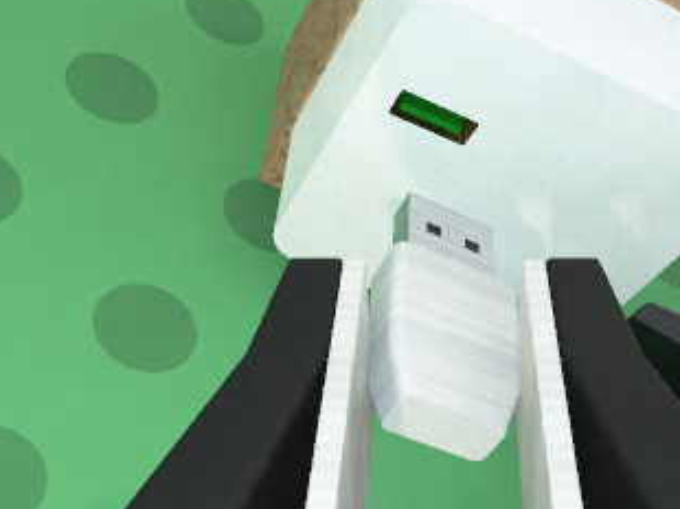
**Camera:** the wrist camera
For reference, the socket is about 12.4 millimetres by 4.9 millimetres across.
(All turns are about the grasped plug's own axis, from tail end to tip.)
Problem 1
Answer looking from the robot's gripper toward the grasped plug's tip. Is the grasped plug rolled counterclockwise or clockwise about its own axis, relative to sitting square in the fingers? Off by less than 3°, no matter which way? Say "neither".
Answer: Clockwise
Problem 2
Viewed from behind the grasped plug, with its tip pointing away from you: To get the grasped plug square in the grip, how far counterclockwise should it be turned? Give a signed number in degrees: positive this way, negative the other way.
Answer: 29
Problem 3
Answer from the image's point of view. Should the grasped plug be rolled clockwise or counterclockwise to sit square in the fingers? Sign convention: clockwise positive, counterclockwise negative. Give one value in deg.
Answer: -29
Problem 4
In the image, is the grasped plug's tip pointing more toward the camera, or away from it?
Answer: Away
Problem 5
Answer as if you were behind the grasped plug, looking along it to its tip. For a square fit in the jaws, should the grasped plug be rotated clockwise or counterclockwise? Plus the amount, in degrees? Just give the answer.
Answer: Counterclockwise, 29°
